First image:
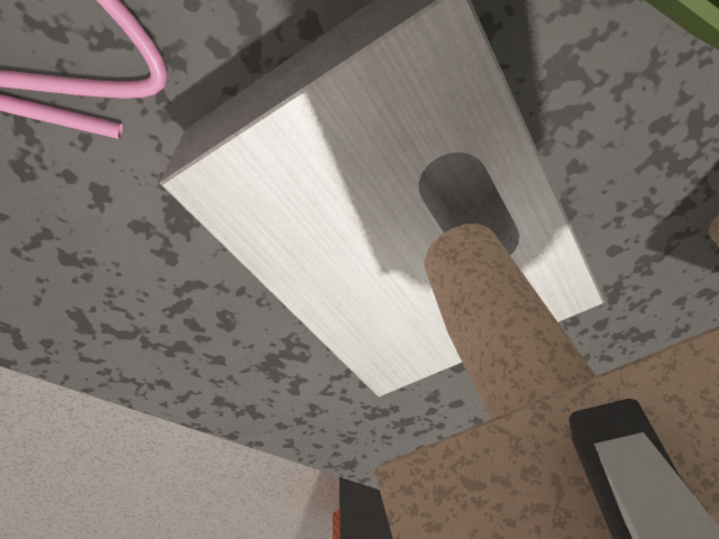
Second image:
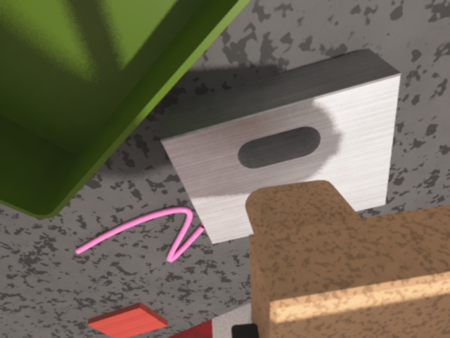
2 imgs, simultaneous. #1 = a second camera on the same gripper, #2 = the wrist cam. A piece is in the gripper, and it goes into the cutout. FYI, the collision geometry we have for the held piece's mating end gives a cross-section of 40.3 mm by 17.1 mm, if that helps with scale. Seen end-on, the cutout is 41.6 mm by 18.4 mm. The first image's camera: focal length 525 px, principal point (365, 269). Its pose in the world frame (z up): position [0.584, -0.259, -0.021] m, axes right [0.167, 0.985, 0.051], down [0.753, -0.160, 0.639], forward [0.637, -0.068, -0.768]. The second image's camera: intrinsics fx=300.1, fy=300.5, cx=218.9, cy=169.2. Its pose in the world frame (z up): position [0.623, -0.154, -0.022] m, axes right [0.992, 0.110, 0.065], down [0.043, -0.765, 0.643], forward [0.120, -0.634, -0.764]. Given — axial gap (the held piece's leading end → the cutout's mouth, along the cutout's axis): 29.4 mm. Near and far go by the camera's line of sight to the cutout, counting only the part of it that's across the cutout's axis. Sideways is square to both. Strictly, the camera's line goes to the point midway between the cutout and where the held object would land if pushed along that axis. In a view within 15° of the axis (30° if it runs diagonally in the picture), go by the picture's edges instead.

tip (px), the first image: (470, 289)
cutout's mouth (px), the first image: (471, 214)
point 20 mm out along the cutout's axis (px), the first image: (487, 259)
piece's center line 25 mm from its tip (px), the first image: (518, 372)
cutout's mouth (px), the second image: (278, 148)
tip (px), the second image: (290, 199)
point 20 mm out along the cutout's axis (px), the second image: (288, 174)
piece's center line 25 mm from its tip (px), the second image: (313, 239)
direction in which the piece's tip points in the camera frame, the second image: [-0.13, -0.49, 0.86]
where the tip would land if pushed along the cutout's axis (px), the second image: (276, 158)
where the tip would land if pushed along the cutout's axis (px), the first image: (449, 218)
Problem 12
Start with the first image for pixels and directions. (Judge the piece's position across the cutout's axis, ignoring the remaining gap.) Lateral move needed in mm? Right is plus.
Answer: 6 mm
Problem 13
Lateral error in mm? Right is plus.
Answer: -6 mm
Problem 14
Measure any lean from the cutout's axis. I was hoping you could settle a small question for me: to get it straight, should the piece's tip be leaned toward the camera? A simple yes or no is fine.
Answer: No
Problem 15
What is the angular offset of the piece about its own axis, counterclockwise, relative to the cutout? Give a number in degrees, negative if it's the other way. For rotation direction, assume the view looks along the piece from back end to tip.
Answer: -12.6
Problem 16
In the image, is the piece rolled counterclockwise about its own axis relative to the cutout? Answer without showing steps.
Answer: no
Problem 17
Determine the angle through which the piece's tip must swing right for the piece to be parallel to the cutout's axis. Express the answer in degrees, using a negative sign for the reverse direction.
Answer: 9.7
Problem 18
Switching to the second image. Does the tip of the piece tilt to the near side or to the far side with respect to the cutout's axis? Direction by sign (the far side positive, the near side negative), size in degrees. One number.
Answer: 8.0
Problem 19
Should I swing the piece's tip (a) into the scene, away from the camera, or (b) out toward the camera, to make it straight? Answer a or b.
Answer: b
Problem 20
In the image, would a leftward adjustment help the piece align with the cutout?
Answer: No
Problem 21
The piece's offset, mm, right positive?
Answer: -3 mm
